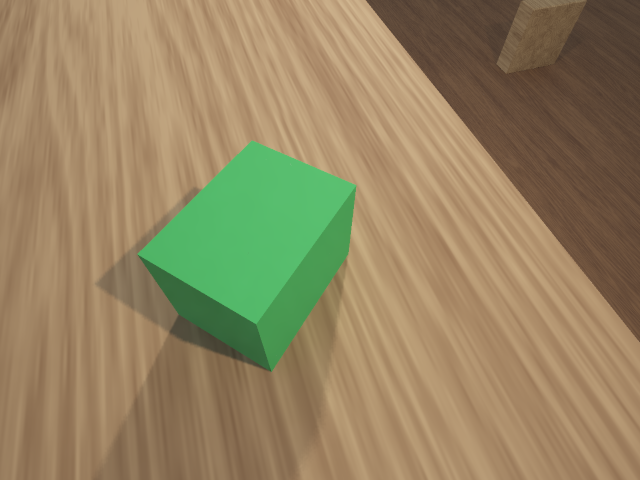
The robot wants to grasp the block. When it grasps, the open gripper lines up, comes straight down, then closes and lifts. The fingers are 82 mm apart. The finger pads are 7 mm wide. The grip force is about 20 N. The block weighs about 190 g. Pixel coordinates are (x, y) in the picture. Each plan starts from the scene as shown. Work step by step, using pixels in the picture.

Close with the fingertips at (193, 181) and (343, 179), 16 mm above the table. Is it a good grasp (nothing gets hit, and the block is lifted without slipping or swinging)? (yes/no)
Way in: clear.
Between the pads: nothing. They close 6 mm to the side of it.
Answer: no

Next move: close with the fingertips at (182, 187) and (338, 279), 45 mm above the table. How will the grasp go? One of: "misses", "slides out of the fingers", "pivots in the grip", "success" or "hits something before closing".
Way in: clear.
The fingers overlap it by 8 mm from their tips.
Width at the pads: 53 mm
Once gripped, the pads press on it head-on.
Weight: about 190 g
Center of mass: (261, 254), 1 mm horizontally from the middle of where it's gripped
The pads can hold that.
Answer: success
